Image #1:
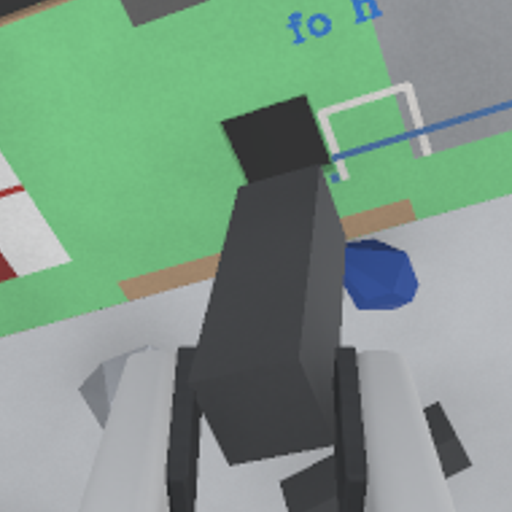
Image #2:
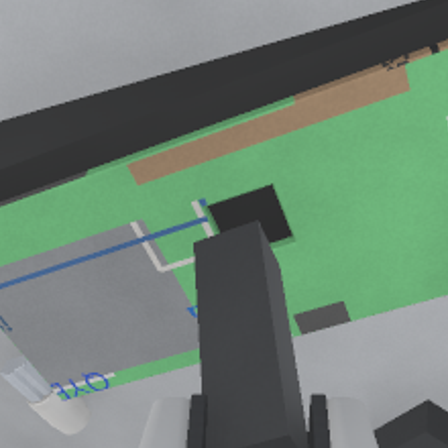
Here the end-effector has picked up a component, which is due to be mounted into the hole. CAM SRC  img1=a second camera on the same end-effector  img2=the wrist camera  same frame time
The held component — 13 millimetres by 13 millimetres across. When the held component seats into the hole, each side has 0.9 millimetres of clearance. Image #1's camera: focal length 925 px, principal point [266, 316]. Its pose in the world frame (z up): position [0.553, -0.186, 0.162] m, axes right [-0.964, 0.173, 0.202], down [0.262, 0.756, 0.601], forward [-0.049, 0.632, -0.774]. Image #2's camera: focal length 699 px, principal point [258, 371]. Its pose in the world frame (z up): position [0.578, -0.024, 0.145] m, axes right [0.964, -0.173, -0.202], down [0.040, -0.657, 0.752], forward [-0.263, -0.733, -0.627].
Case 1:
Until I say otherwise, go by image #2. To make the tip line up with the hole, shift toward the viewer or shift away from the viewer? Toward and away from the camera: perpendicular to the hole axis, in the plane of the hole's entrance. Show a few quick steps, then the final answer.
Image #2: tip at [237, 254], hole at [250, 225]
Image #1: tip at [292, 211], hole at [276, 148]
Let g be the gap along the axis, d the offset away from image #2's camera, and s the offset to the right in image #2
s ≈ -2.6 mm
In image #2 it looks 5.5 mm out along the axis: 0.56 g + 0.83 d + 0.01 s = 5.5
In image #1 it looks 9.6 mm out along the axis: 0.53 g - 0.85 d - 0.02 s = 9.6
Solving: g = 13.8 mm, d = -2.6 mm
Answer: Away

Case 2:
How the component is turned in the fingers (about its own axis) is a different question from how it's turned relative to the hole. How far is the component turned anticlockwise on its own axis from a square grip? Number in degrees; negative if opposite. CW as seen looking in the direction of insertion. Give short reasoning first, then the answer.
Across its tip, its midline runs from [206, 265] to [269, 244]
Square in the fingers, that would run from [204, 257] to [271, 252]
So it's rolled about 20° anticlockwise
Answer: +20

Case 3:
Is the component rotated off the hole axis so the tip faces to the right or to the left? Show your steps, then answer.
Tip at [237, 254]
30 mm back along its center line: [251, 378]
If it were straight, that would be at [235, 364]
The difference has a component of 16.0 px to the right
At about 6.05 px/mm, that's 16.0 / 6.05 = 2.6 mm
Its tail end leans asin(2.6 / 30) = 5° that way, so its tip points to the left
Answer: Left

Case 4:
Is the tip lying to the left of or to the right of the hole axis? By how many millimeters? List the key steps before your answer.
Tip at [237, 254], hole at [250, 225]
Gap along the axis ≈ 13.8 mm
Pushed straight in, it lands at [238, 215]
Its miss has a component of 12.4 px to the left
Scale that way ≈ 4.8 px/mm
Offset = 12.4 / 4.8 = 2.6 mm
Answer: Left, 2.6 mm

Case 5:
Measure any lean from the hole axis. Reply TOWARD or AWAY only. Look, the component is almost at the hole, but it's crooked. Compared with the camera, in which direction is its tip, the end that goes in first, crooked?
TOWARD

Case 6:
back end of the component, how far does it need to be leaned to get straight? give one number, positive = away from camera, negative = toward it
-7°
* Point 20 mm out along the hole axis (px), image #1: [276, 222]
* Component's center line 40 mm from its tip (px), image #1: [268, 376]
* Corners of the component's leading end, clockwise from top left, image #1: [238, 186], [320, 163], [346, 236], [267, 257]
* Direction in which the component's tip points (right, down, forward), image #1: [0.10, -0.58, 0.81]
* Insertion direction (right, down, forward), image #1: [0.01, -0.67, 0.74]
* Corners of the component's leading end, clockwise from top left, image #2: [193, 242], [258, 220], [280, 266], [219, 286]
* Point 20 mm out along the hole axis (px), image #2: [251, 285]
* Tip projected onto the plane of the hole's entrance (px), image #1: [292, 162]

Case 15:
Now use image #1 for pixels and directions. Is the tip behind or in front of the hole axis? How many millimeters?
Behind, 2.7 mm
